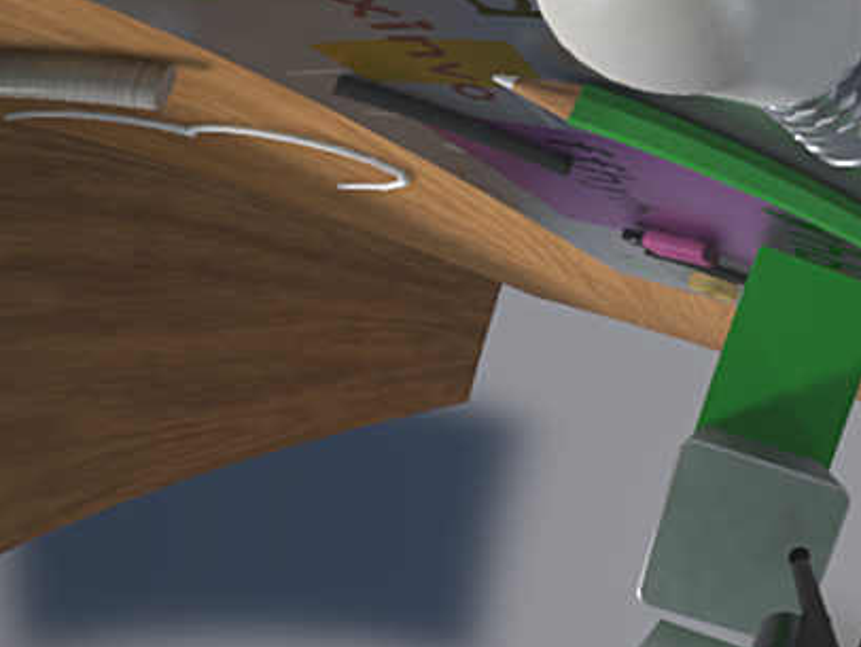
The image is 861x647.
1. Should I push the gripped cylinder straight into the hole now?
Yes. It's lined up and straight, so push it straight in.
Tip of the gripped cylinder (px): [801, 568]
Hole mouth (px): [799, 557]
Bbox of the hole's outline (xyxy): [788, 546, 810, 568]
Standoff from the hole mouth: 0.0093 m
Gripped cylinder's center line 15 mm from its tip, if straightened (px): [807, 586]
